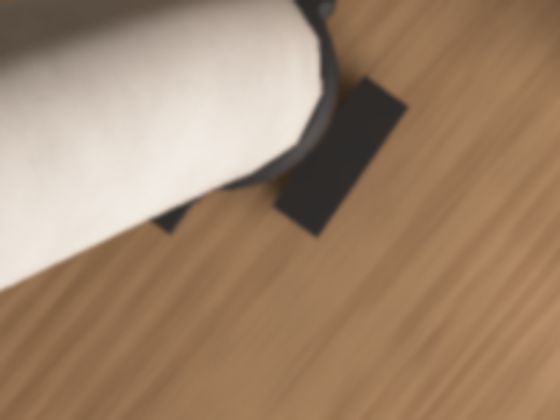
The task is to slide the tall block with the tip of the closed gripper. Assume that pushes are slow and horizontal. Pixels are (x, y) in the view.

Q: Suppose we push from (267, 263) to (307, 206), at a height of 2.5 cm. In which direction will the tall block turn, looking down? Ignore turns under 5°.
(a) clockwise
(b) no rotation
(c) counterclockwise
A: b
